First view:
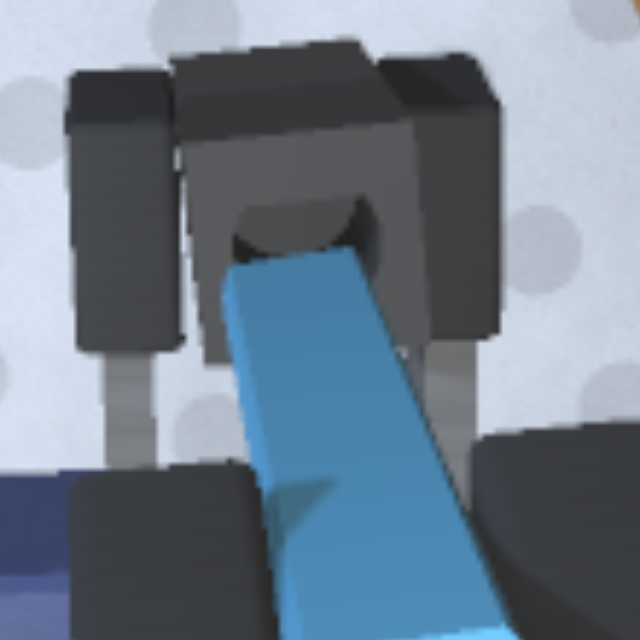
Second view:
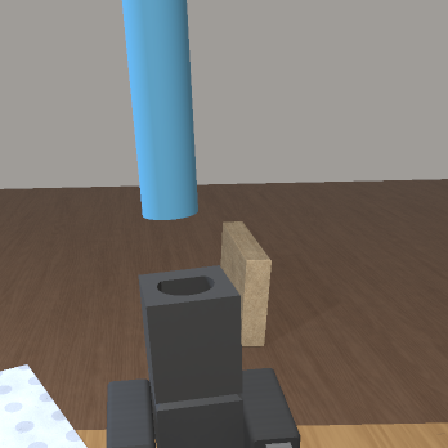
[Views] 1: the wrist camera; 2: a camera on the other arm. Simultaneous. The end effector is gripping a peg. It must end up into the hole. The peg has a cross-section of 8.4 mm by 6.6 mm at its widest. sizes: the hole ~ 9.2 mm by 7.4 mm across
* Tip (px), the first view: (296, 297)
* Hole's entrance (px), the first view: (307, 245)
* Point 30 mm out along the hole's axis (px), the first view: (355, 386)
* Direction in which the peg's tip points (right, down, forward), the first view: [0.01, -0.18, 0.98]
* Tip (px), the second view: (170, 212)
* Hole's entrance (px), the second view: (185, 284)
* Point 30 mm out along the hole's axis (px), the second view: (171, 81)
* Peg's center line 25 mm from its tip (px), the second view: (156, 27)
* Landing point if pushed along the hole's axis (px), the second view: (175, 285)
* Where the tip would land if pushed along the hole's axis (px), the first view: (282, 248)

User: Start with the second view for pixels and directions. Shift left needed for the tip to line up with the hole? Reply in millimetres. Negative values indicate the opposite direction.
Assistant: -1.6

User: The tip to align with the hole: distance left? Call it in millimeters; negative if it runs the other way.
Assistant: -1.6

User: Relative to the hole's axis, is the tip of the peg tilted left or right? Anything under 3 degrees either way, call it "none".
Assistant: none

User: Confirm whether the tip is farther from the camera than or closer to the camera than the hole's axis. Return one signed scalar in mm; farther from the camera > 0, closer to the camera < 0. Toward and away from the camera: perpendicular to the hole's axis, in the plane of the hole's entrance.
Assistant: -0.2

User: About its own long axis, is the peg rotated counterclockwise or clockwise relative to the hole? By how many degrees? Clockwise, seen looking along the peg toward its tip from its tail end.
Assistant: Counterclockwise, 3 degrees

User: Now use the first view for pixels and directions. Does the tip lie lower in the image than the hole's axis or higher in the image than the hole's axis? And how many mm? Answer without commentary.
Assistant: Lower, 0.2 mm

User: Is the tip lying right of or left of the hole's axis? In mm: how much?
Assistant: Left, 1.6 mm

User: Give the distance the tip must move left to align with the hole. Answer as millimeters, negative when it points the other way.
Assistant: -1.6
